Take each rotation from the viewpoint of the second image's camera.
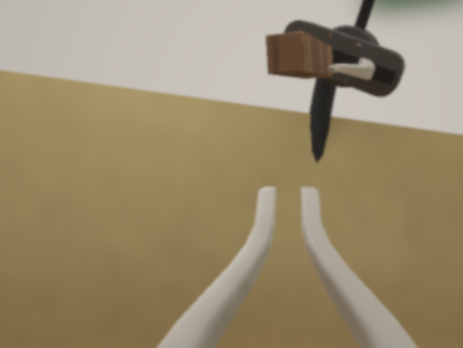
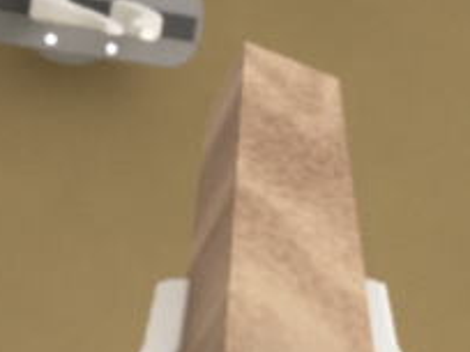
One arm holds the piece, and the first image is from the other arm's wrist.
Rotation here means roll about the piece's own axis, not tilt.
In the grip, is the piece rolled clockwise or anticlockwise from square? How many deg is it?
24° clockwise
